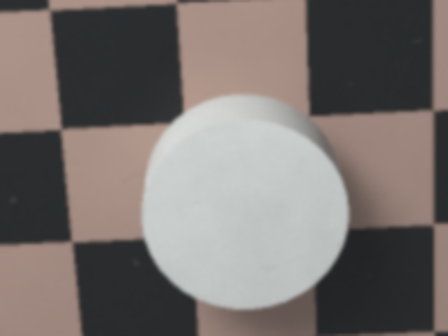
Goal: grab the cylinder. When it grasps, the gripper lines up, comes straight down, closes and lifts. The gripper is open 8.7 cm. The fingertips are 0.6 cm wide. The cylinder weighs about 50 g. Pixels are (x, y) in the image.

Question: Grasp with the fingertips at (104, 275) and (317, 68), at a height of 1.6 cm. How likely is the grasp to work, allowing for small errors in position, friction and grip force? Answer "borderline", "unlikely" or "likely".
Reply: borderline
